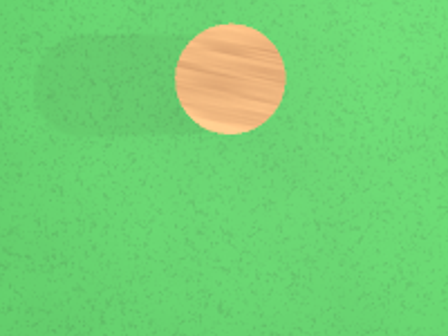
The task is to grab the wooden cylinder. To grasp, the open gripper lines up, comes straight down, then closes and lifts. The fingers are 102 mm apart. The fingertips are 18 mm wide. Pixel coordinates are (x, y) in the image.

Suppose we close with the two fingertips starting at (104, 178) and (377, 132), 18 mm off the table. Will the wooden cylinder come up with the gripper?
No
